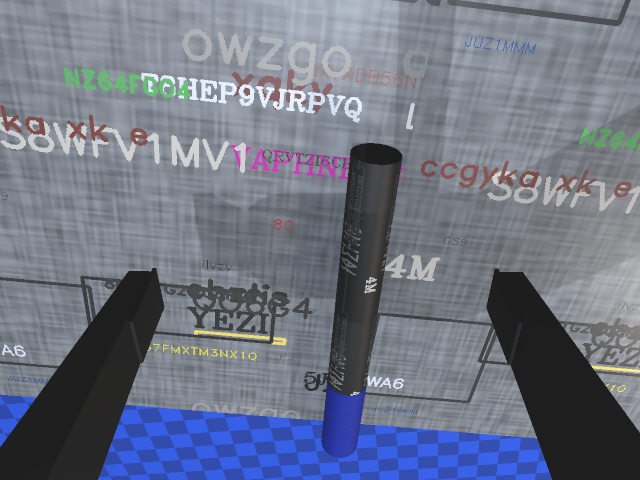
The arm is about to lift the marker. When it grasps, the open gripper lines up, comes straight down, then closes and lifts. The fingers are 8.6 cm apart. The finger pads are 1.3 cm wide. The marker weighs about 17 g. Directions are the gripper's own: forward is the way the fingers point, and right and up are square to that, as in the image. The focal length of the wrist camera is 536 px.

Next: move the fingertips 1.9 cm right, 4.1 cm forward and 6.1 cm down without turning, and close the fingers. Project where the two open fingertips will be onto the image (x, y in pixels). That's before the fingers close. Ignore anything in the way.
[262, 345] and [484, 346]

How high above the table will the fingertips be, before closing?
0.8 cm

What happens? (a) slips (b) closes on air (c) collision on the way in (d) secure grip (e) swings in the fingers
d

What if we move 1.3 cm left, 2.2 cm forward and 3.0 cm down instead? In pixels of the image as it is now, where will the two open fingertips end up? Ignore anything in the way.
[153, 316] and [417, 317]

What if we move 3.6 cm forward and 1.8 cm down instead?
[197, 262] and [453, 263]

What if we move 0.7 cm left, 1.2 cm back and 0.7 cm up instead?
[111, 294] and [475, 295]

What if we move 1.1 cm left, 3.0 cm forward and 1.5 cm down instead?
[156, 268] and [422, 268]

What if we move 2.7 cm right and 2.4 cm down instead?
[268, 354] and [570, 355]

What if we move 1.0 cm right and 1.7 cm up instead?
[191, 232] and [544, 232]

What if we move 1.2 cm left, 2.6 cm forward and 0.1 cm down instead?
[144, 236] and [427, 236]
